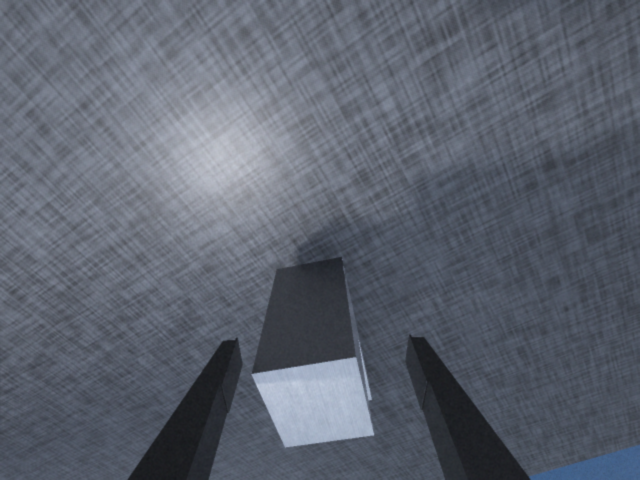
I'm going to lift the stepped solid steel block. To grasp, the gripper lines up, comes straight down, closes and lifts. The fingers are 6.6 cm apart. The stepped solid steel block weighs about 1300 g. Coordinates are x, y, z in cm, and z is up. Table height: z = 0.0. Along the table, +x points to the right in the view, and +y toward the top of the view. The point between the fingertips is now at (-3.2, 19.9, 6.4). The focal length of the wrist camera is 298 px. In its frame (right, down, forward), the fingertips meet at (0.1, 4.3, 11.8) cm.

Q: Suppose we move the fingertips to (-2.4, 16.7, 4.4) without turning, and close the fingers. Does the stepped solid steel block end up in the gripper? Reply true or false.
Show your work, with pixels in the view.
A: Open fingertips: (273, 368) and (404, 365)
Their height above the table: 4.4 cm
Way in: clear.
The fingers overlap it by 2.9 cm from their tips.
Width at the pads: 4.1 cm
Once gripped, the pads press on it about 10° from head-on.
Weight: about 1300 g
Center of mass: (322, 345), 0.1 cm horizontally from the middle of where it's gripped
The pads can hold that.
Answer: true

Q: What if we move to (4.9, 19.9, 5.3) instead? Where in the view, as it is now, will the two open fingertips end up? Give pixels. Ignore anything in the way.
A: (435, 331) and (589, 328)

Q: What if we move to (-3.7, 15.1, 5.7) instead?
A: (244, 412) and (379, 410)
